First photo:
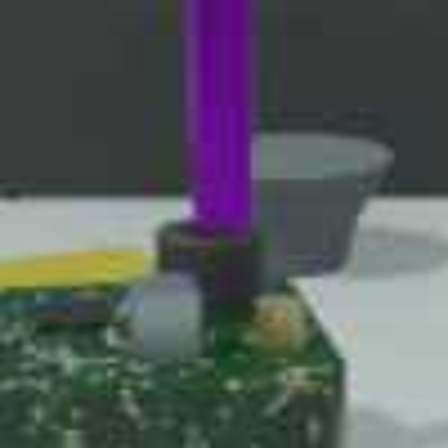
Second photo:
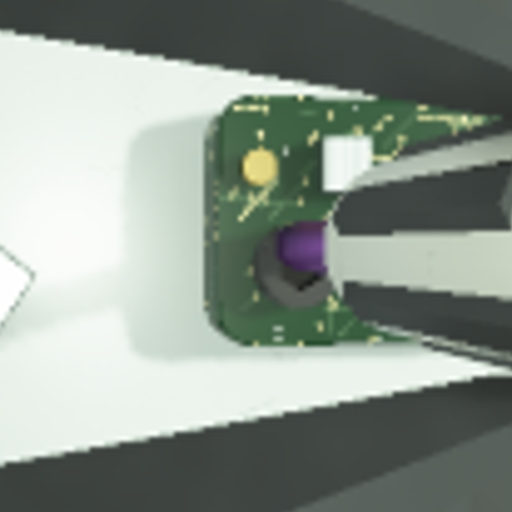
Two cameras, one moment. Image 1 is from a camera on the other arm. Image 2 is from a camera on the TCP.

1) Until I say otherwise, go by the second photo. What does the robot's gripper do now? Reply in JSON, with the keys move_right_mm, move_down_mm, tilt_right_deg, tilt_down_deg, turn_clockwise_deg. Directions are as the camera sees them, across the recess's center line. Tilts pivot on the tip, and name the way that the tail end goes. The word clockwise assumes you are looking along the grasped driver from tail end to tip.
{"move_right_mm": 1.1, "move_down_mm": 3.1, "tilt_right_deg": -1, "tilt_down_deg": 0, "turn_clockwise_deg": 0}
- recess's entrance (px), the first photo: (209, 229)
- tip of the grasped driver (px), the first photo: (222, 227)
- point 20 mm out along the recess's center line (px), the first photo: (209, 66)
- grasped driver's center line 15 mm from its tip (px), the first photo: (220, 104)
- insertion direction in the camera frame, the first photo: [0.04, 0.92, 0.38]
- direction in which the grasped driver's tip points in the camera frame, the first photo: [0.06, 0.92, 0.38]
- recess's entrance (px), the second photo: (301, 266)
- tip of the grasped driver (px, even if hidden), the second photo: (295, 246)
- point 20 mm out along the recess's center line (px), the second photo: (324, 268)
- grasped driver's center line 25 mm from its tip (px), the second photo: (326, 246)
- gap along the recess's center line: 1.1 mm
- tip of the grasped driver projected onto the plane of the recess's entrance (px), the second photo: (294, 246)
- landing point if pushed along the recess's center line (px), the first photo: (221, 235)
